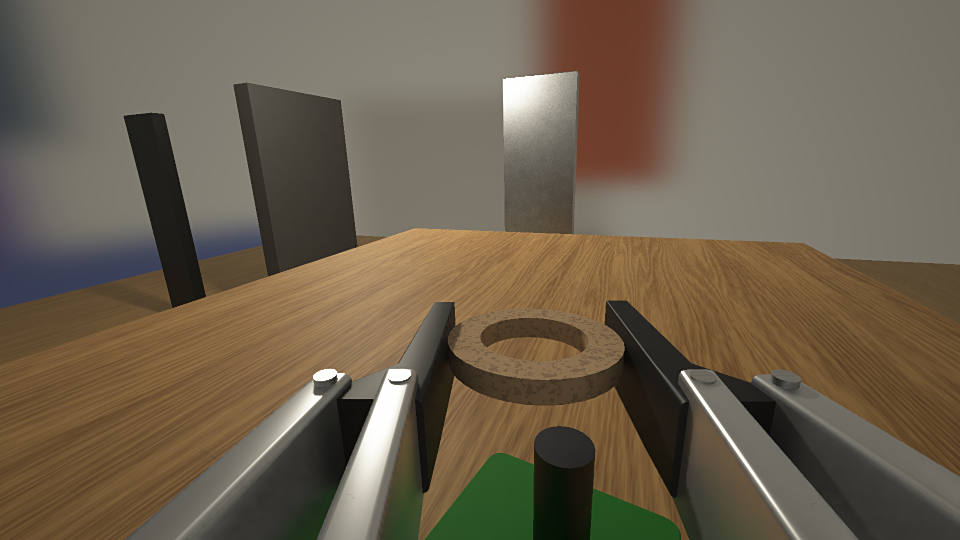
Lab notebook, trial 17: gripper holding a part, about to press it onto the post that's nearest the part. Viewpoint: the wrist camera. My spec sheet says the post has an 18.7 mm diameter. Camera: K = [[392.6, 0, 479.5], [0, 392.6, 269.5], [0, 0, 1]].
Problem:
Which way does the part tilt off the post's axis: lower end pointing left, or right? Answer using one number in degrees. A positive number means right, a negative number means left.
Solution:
-1
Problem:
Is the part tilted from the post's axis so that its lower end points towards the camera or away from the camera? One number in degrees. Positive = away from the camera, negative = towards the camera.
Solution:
-2
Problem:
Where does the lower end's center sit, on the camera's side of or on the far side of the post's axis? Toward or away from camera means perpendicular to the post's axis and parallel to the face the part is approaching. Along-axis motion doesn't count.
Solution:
Camera's side
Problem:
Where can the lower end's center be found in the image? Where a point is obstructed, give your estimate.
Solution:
(533, 358)
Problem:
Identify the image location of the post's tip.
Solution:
(564, 445)
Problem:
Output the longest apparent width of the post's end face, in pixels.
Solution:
62 px
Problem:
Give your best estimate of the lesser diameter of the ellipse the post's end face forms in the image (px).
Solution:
41 px
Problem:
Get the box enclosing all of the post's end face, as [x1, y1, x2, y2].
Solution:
[534, 426, 595, 468]
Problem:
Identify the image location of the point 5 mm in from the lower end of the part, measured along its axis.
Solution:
(533, 341)
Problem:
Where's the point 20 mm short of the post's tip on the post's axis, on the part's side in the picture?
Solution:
(566, 389)
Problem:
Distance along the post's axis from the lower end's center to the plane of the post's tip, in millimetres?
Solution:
31.5 mm
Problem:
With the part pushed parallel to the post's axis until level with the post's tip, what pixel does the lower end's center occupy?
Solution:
(532, 450)
